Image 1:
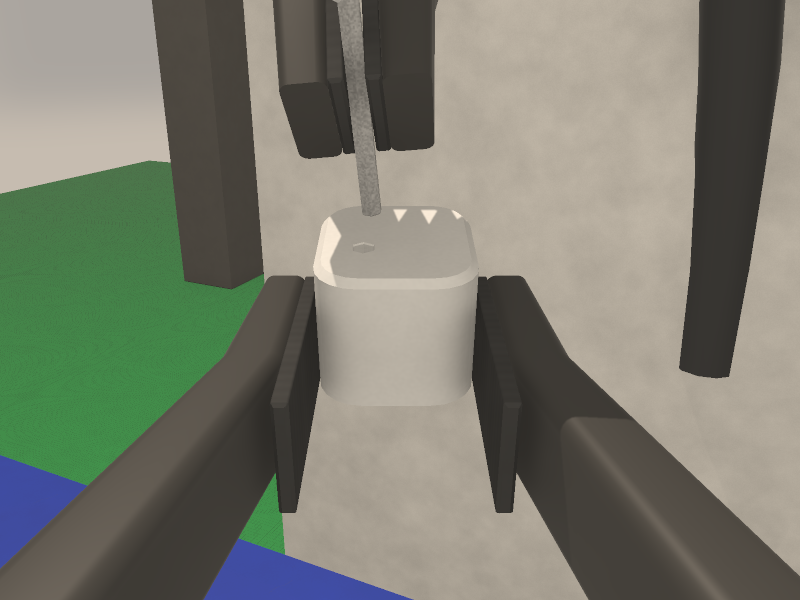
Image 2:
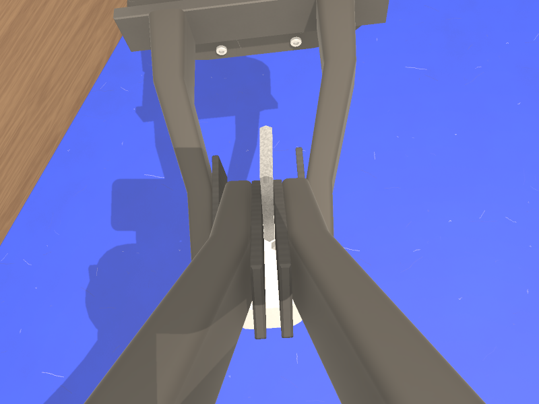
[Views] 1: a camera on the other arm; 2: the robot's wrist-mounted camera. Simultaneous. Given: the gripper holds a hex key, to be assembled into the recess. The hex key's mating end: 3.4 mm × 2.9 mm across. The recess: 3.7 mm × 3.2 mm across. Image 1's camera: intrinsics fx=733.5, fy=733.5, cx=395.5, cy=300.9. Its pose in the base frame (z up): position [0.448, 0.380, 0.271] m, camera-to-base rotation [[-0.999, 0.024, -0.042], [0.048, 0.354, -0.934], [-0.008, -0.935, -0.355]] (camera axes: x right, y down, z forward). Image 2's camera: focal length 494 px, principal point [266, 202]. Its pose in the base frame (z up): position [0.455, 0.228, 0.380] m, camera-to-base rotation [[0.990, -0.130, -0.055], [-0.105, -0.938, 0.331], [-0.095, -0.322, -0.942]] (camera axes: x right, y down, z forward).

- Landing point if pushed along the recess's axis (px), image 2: [271, 245]
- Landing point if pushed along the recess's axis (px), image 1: [372, 247]
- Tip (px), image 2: [269, 237]
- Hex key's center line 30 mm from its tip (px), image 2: [266, 184]
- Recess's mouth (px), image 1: [363, 247]
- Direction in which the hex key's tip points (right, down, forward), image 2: [0.02, 0.47, 0.88]
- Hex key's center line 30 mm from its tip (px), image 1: [349, 13]
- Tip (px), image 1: [372, 212]
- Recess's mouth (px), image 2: [276, 244]
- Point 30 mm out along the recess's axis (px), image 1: [358, 58]
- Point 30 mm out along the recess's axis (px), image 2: [265, 196]
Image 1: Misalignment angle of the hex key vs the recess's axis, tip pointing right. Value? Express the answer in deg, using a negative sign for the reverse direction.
5
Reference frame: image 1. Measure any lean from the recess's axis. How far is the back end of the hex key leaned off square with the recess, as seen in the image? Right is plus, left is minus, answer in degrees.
-5°
